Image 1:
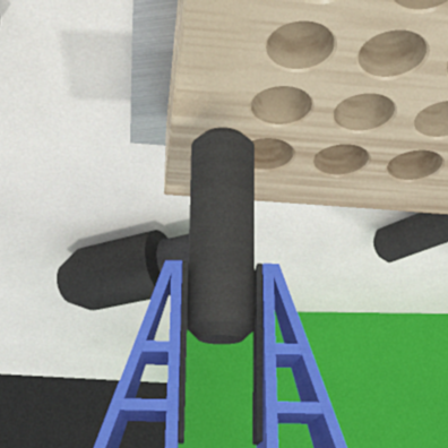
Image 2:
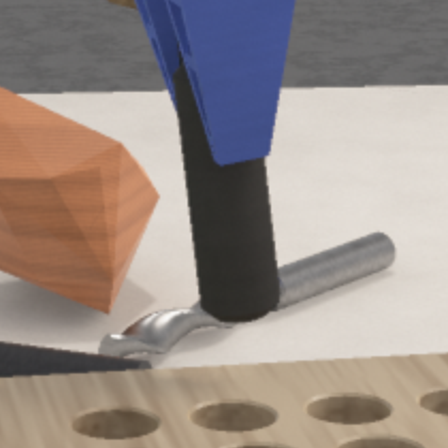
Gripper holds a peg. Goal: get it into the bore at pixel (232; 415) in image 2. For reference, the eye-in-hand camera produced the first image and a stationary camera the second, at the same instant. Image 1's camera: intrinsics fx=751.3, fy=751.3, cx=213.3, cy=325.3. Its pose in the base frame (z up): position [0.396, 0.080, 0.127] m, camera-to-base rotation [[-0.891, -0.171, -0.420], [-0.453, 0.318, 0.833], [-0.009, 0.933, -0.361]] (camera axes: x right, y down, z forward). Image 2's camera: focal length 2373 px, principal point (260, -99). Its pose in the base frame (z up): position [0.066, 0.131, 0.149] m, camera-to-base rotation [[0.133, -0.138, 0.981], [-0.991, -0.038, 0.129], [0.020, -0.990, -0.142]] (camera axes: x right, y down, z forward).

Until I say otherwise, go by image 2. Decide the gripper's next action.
Tilt the peg's tail end 7° right and 2° farther from the camera, pivoting on its tip. Move the peg 0.9 mm left and 10.8 mm closer to the camera. Then slide it straight in.
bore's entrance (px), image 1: (281, 107)
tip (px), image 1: (223, 137)
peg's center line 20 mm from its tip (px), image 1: (221, 256)
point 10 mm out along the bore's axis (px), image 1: (282, 157)
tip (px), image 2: (242, 313)
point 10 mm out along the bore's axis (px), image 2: (234, 335)
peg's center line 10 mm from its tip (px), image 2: (233, 237)
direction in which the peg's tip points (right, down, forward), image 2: [0.11, 0.98, 0.18]
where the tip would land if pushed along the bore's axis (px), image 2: (240, 384)
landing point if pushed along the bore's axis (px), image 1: (223, 90)
